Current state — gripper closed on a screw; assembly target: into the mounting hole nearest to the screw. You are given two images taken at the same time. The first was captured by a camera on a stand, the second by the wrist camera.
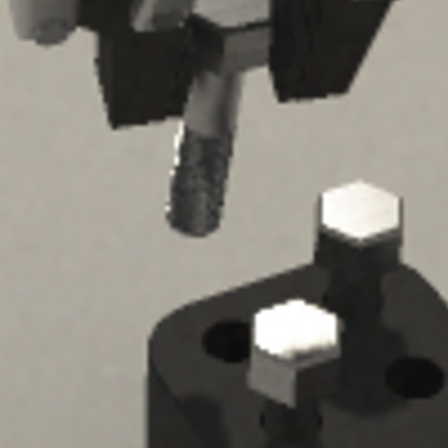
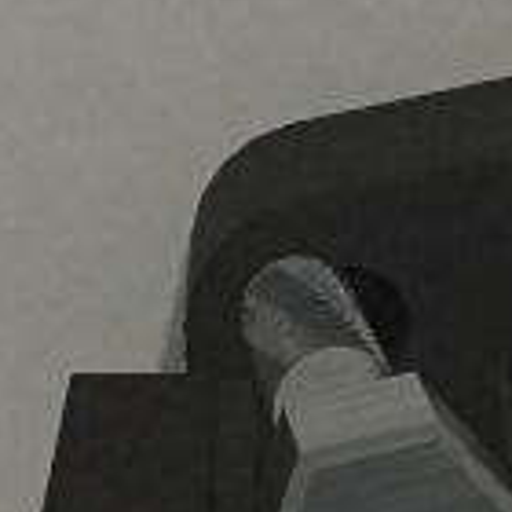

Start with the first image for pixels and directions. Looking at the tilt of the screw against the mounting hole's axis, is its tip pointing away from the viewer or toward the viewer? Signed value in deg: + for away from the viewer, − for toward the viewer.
0

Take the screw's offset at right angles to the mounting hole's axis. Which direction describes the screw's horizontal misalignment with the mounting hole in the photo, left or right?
Left

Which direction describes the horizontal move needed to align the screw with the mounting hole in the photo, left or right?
Right

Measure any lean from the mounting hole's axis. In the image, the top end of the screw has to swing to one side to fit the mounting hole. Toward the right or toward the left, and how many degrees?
Toward the left, 6°

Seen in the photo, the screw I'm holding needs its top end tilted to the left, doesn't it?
Yes

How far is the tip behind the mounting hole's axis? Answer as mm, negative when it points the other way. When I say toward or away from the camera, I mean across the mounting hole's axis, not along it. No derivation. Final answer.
4.8
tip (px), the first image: (192, 220)
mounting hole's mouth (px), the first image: (231, 341)
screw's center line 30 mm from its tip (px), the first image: (219, 57)
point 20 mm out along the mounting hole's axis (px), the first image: (236, 238)
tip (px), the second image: (298, 311)
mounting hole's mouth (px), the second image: (352, 325)
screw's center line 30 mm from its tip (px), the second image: (365, 480)
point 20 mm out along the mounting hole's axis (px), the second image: (367, 410)
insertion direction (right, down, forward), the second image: [0.01, -0.05, 1.00]
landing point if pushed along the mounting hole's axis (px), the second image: (291, 241)
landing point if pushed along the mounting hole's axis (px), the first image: (190, 316)

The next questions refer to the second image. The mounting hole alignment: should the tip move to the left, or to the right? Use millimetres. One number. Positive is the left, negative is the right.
-3.7

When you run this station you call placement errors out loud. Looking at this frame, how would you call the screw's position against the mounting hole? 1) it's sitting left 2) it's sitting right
1
